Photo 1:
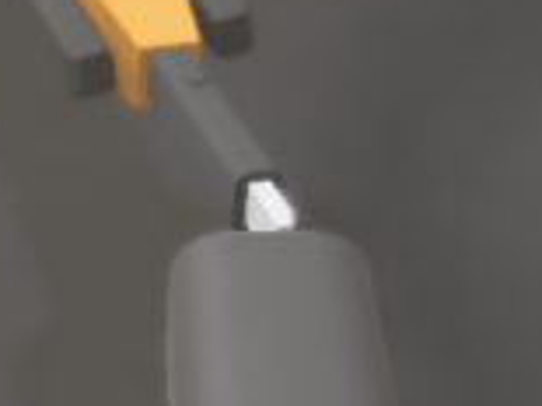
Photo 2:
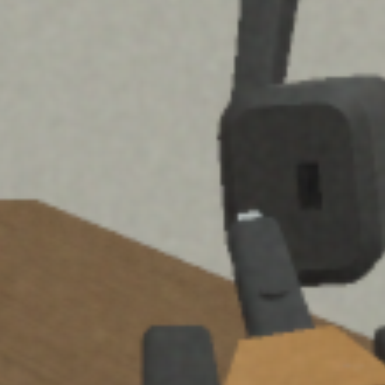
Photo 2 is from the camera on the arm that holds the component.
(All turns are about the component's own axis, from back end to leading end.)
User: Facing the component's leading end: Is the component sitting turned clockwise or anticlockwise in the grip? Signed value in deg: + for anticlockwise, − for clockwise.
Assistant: -9

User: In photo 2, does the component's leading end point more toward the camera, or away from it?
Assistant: away
